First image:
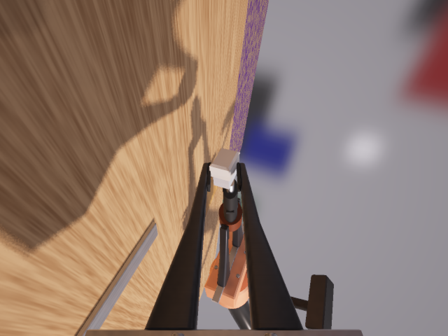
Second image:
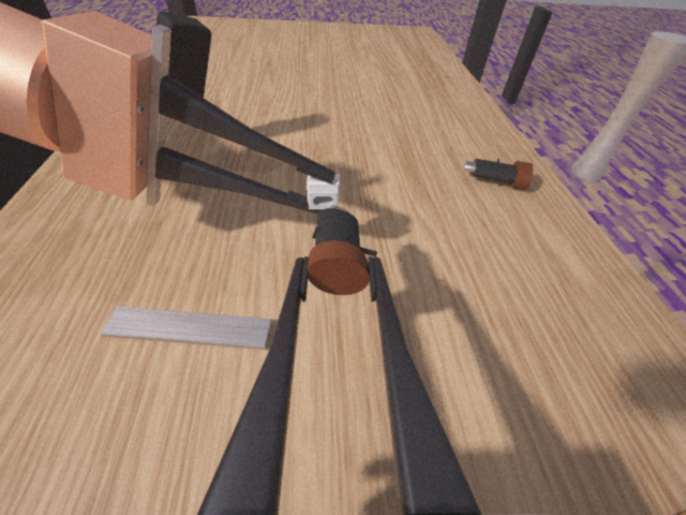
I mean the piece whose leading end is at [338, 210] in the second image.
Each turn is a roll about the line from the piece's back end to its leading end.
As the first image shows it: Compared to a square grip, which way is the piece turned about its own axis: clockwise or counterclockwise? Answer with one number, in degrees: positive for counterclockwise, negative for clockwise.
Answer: 19
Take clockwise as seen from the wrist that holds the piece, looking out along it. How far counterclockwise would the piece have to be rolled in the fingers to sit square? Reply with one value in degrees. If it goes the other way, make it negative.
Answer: 19
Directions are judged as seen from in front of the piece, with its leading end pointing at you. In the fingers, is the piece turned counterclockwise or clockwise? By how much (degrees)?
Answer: 19 degrees counterclockwise
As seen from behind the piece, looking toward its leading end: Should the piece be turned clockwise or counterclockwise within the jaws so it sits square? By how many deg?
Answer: 19 degrees counterclockwise
